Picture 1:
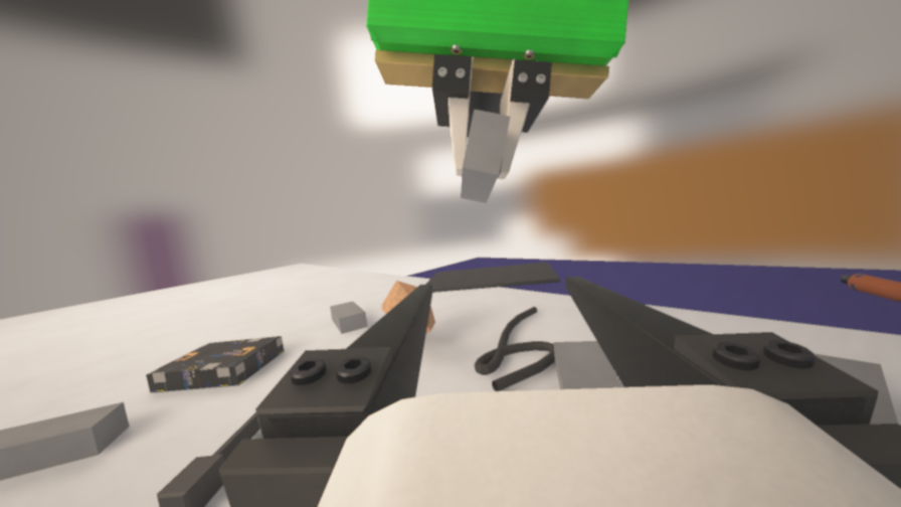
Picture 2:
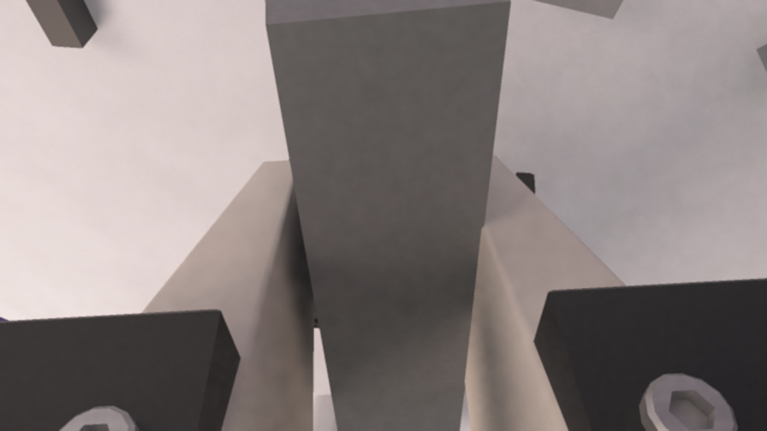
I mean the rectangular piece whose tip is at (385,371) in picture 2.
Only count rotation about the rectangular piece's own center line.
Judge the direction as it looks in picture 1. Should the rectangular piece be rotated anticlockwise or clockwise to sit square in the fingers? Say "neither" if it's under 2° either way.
Anticlockwise
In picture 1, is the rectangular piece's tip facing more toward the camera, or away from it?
Toward
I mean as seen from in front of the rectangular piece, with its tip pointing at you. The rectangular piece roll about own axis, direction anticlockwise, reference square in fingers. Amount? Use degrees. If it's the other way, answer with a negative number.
-7
